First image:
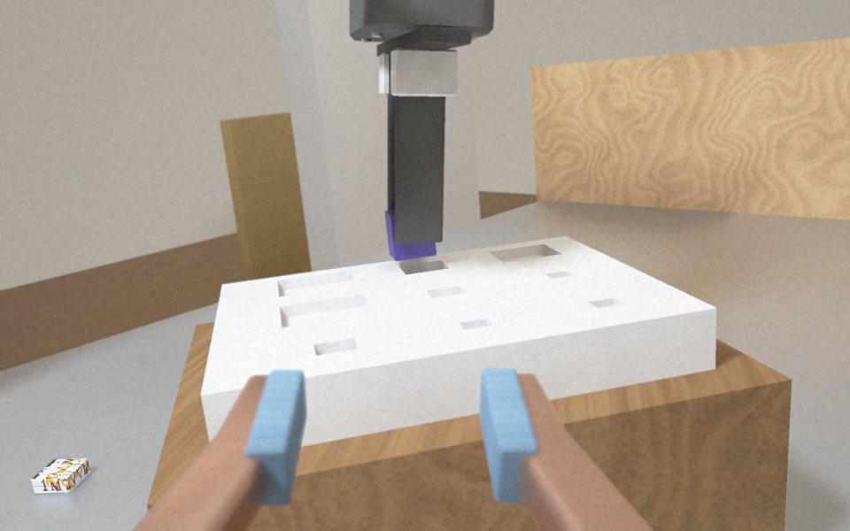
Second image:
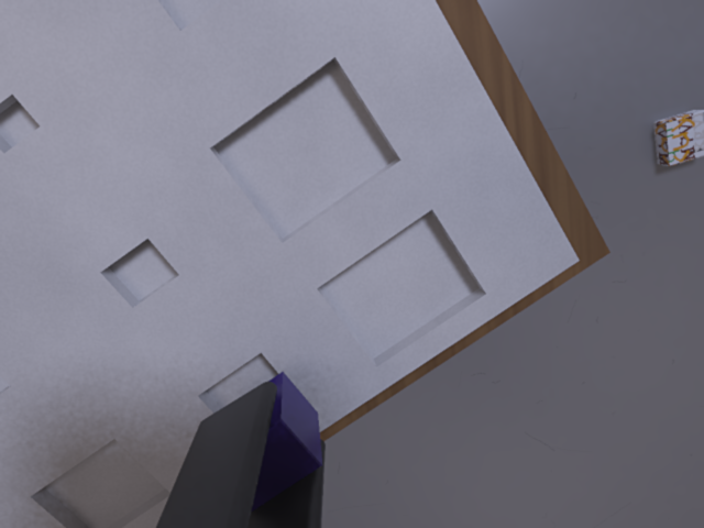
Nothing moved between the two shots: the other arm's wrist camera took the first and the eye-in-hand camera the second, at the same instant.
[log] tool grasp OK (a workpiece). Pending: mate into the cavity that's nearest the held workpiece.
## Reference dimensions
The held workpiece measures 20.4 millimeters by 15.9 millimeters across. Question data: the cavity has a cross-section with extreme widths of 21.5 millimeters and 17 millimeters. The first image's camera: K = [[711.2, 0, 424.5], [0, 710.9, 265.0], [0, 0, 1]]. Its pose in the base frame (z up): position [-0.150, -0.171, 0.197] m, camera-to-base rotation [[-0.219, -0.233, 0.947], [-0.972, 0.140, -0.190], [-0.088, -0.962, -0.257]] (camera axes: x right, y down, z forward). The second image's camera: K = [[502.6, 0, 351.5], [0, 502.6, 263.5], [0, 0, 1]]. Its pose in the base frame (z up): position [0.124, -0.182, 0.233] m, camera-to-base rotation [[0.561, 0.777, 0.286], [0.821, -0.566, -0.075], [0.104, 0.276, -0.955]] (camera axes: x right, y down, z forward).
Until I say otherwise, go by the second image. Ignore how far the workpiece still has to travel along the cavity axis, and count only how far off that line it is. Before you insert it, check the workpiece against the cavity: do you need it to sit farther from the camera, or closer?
Closer
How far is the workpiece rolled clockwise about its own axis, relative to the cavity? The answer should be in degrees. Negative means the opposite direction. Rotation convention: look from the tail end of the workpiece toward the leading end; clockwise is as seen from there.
0
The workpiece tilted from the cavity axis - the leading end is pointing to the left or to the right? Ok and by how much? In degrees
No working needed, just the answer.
1 degree left
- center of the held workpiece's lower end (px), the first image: [412, 255]
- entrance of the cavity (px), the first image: [423, 267]
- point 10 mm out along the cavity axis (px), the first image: [421, 247]
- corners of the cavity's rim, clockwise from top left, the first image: [398, 266], [440, 260], [449, 268], [405, 275]
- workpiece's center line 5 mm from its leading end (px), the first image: [411, 245]
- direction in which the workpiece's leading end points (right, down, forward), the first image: [0.09, 0.96, 0.25]
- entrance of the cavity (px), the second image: [248, 396]
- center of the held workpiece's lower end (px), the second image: [269, 412]
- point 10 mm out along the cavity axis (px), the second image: [244, 416]
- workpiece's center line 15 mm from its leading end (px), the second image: [267, 447]
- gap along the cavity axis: 5.6 mm
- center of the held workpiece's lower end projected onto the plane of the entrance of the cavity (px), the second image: [270, 401]
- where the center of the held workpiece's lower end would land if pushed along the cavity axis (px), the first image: [413, 266]
